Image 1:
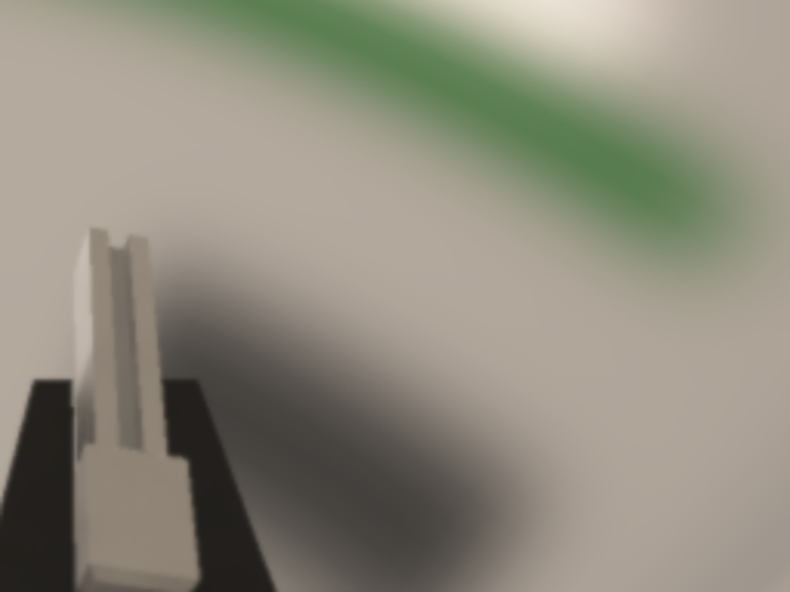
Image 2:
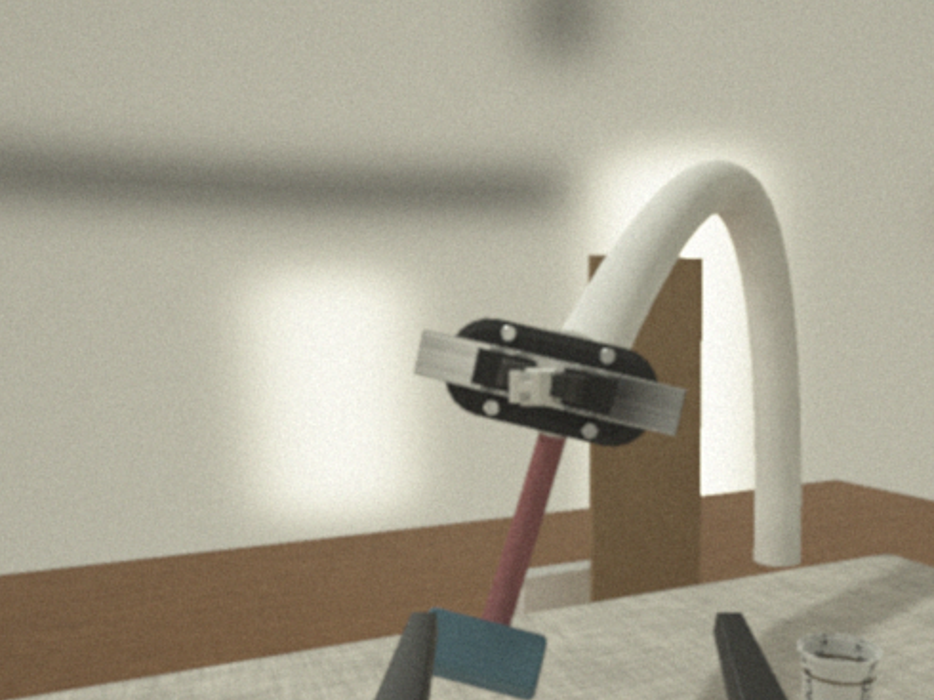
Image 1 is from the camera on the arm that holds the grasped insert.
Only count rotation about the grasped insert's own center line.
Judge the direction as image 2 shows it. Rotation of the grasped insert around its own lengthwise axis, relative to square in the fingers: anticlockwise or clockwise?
anticlockwise

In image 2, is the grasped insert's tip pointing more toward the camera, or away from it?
toward

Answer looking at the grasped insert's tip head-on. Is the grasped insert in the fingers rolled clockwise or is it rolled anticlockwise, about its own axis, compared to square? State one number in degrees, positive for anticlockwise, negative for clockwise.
13.7
